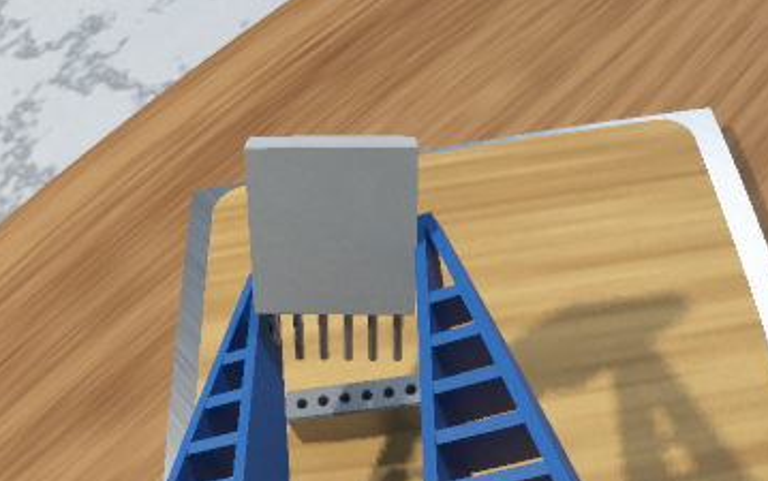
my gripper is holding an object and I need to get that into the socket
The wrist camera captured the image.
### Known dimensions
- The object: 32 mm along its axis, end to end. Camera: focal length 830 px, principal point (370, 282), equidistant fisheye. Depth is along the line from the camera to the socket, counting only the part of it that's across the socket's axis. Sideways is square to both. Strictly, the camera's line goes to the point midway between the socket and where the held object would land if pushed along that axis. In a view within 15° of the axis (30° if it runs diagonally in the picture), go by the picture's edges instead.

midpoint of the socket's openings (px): (355, 396)
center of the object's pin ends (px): (336, 358)
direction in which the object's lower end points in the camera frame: [0.00, 0.90, 0.44]
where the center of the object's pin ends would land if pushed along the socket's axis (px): (355, 397)

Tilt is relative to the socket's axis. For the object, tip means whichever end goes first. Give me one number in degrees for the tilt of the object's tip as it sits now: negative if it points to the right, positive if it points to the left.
+21°

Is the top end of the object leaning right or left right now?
Right

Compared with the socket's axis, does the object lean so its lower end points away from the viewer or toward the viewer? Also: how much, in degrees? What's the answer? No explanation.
toward, 24 degrees

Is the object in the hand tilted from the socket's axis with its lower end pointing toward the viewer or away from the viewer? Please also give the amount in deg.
toward, 24 degrees

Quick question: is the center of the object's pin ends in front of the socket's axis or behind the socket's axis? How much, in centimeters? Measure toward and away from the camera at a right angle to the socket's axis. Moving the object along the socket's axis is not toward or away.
in front, 0.01 cm
